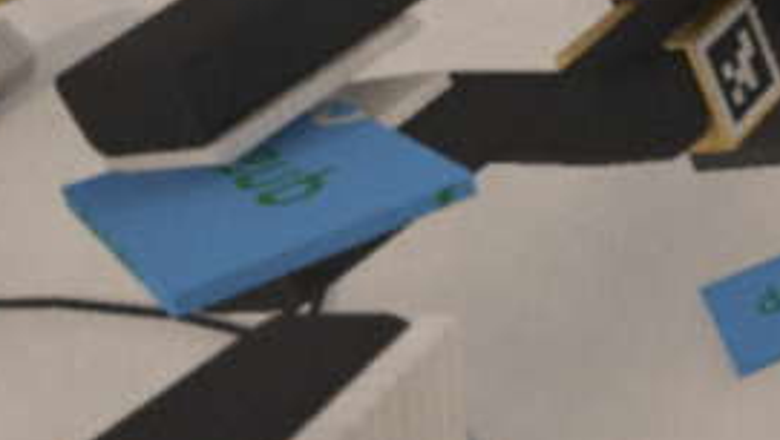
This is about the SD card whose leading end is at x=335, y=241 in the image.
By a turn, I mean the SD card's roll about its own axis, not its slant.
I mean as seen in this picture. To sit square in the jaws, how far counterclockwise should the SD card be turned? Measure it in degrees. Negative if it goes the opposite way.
11
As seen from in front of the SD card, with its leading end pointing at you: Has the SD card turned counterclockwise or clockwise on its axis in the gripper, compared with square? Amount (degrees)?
Clockwise, 11°
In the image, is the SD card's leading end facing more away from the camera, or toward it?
Toward
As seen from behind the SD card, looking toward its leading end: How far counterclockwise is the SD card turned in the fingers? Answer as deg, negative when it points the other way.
11
